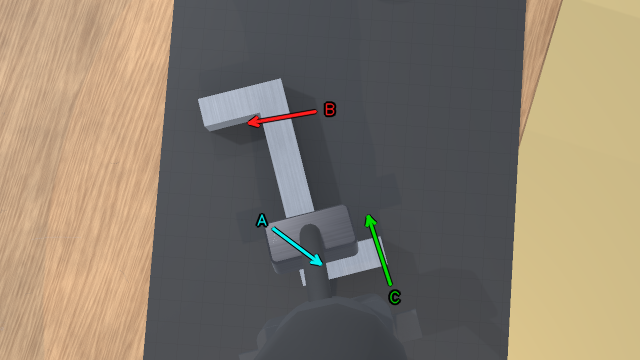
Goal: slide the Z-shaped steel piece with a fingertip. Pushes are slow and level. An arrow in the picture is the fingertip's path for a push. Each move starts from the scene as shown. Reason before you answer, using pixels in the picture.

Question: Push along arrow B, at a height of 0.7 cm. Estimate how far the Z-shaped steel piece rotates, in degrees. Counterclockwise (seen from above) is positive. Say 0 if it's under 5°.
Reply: Center of mass: (292, 182)
Path: (315, 111) to (249, 122)
Looking along the push, its line passes 5.3 cm right of the center of mass.
Pushing on the right turns it counterclockwise.
Answer: 21

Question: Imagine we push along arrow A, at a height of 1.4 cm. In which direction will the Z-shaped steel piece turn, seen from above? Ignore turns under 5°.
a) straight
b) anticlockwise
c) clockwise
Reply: Center of mass: (292, 182)
Path: (273, 228) to (320, 263)
Looking along the push, its line passes 3.8 cm right of the center of mass.
Pushing on the right turns it counterclockwise.
Answer: b
